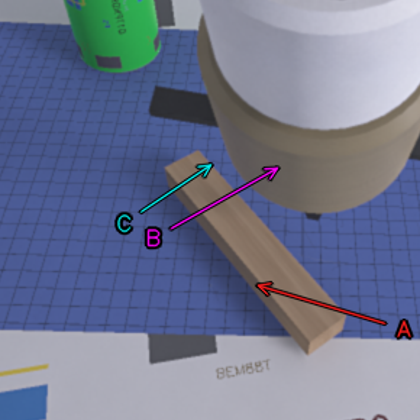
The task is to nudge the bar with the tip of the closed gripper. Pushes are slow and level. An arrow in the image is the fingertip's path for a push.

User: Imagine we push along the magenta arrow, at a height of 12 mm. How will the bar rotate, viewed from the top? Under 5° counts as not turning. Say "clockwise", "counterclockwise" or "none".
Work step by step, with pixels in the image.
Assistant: The push goes from [171, 228] to [277, 168].
In the image, it goes mostly right.
The center of mass is at [248, 244].
The push's line passes above the center of mass.
Pushing right, above the center of mass, turns it clockwise.
Answer: clockwise
